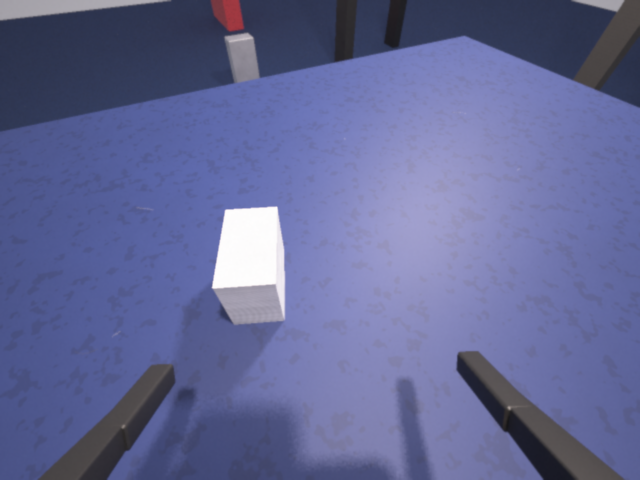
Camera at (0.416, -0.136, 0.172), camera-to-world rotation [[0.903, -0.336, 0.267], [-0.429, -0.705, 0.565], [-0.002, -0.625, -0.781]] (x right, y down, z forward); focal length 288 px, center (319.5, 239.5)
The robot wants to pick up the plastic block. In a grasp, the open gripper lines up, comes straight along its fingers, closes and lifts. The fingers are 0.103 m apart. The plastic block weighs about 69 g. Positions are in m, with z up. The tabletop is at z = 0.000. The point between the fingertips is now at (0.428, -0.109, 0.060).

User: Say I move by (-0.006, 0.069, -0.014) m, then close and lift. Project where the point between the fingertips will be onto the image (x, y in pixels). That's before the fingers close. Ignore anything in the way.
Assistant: (251, 256)

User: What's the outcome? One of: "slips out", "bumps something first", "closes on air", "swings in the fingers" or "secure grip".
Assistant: secure grip

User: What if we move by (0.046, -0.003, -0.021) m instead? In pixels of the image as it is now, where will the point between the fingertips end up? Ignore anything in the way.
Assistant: (410, 341)

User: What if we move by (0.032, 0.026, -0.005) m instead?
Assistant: (356, 285)

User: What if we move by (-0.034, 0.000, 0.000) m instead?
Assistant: (225, 413)
